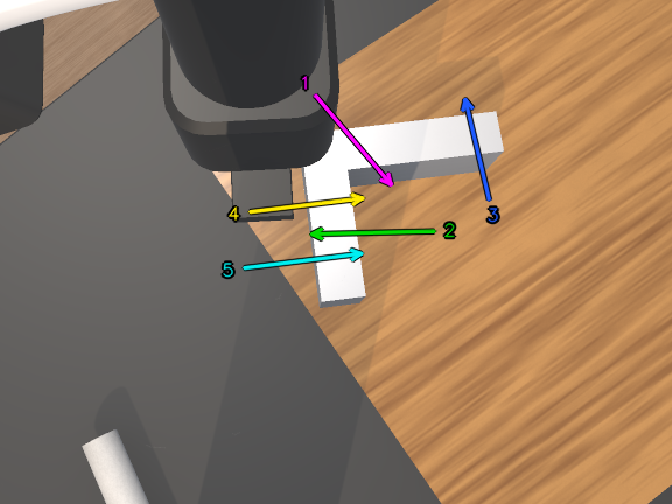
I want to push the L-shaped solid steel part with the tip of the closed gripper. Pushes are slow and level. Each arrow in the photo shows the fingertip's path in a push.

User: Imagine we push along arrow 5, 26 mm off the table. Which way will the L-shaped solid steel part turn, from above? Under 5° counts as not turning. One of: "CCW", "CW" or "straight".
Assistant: CCW
